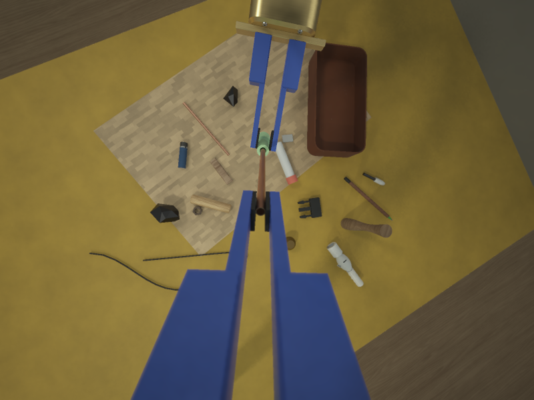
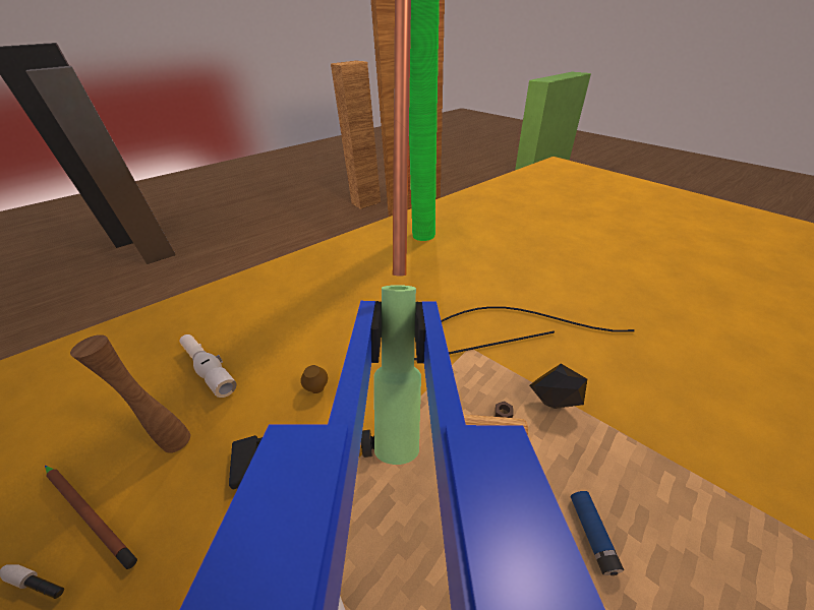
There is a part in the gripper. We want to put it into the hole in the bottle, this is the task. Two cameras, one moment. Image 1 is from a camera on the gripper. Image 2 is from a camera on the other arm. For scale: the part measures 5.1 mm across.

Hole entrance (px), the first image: x=262, y=150
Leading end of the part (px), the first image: x=262, y=151
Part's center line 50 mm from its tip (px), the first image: x=262, y=165
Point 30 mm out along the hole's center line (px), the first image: x=262, y=158
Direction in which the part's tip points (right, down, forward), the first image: [-0.01, -0.43, 0.90]
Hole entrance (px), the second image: x=398, y=287
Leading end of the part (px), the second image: x=399, y=274
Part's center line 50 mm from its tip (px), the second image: x=401, y=125
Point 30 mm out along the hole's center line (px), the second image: x=399, y=203
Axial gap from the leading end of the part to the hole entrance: 5.0 mm
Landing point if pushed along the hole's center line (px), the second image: x=399, y=288
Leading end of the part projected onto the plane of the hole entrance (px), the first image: x=262, y=150
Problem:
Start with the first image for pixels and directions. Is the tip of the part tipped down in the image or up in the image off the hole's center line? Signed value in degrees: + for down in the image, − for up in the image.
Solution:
0
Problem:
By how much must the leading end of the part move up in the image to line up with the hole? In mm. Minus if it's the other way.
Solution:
-0.9
